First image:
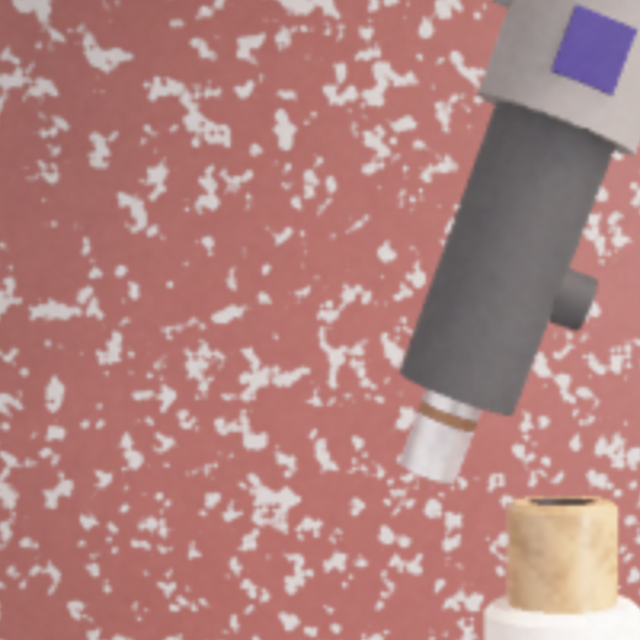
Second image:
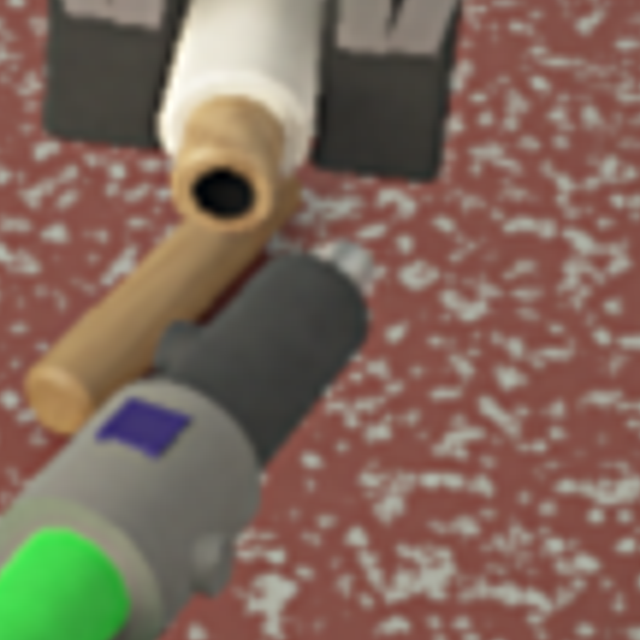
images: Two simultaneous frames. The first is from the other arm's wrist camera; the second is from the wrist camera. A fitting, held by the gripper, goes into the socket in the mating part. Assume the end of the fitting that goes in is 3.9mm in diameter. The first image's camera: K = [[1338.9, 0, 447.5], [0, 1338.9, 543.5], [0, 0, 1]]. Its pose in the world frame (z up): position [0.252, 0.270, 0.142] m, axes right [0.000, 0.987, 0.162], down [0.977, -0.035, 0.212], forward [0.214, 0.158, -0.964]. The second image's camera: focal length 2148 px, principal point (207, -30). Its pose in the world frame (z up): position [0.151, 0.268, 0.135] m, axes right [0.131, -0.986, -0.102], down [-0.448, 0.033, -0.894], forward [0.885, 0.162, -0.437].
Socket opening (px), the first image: (562, 501)
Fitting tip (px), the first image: (426, 472)
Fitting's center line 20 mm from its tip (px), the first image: (538, 172)
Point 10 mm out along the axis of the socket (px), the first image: (562, 340)
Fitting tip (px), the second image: (349, 266)
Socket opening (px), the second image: (223, 194)
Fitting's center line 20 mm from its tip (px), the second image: (204, 433)
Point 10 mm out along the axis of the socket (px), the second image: (204, 293)
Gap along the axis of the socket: 2 mm
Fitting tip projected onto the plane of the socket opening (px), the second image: (351, 250)
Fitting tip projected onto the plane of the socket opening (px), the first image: (427, 497)
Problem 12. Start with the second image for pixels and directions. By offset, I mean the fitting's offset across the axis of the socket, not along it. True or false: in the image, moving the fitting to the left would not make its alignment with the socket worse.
True
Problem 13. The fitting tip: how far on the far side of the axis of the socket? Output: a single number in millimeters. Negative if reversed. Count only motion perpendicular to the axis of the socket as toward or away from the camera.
+3
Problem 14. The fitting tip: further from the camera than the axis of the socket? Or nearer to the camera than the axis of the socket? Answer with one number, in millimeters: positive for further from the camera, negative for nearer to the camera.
+3
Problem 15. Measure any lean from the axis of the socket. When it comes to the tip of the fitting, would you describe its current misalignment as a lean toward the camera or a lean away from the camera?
Away
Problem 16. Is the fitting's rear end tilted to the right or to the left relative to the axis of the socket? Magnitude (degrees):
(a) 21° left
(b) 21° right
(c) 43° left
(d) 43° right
a
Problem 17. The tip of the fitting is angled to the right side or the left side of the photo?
It is angled to the right side.
